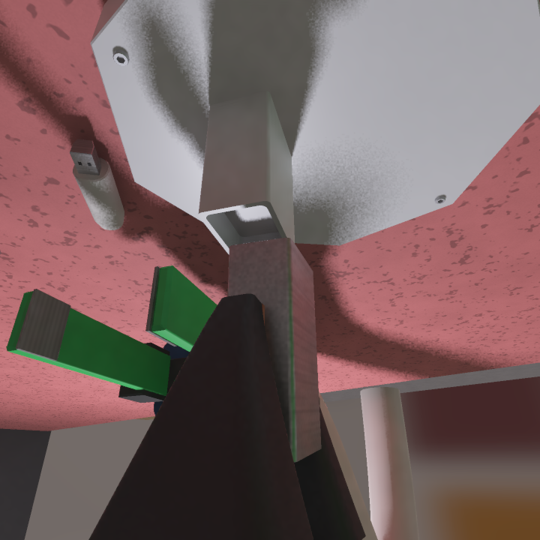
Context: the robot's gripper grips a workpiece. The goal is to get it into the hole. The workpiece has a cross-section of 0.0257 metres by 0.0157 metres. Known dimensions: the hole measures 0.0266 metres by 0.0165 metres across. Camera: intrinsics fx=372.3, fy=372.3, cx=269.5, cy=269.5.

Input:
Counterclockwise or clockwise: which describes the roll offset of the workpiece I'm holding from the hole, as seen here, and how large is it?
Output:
Counterclockwise, 2°.
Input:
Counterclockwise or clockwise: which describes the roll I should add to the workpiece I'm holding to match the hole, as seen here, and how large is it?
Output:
Clockwise, 2°.
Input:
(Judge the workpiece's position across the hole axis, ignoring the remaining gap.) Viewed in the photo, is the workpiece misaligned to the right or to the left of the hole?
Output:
Right
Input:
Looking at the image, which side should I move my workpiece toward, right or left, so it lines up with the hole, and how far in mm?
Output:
Left, 6 mm
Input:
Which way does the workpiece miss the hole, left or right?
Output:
right
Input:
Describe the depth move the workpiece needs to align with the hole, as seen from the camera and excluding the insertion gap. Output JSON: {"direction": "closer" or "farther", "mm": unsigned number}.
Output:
{"direction": "farther", "mm": 2}
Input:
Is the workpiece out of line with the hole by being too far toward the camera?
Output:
Yes
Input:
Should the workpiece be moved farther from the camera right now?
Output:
Yes
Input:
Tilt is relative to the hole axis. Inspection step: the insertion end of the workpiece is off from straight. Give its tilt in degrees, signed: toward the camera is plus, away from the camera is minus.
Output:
7°
